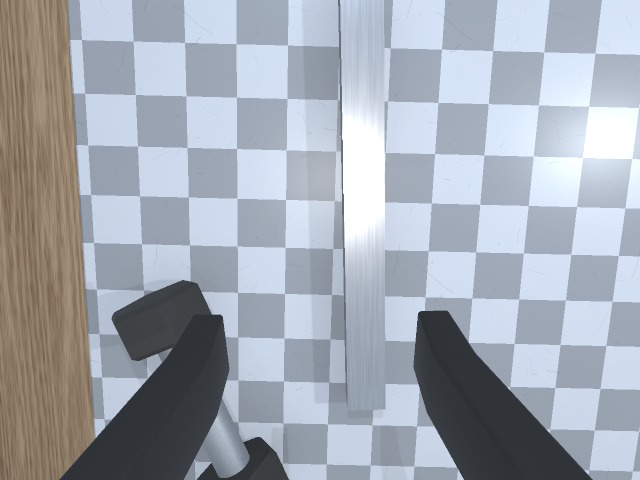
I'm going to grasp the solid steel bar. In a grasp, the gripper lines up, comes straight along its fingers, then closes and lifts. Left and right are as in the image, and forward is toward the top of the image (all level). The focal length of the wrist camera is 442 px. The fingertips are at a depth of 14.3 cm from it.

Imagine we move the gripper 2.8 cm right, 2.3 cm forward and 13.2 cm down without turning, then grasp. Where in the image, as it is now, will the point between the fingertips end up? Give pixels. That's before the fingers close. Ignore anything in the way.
(366, 221)

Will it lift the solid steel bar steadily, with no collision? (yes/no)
no
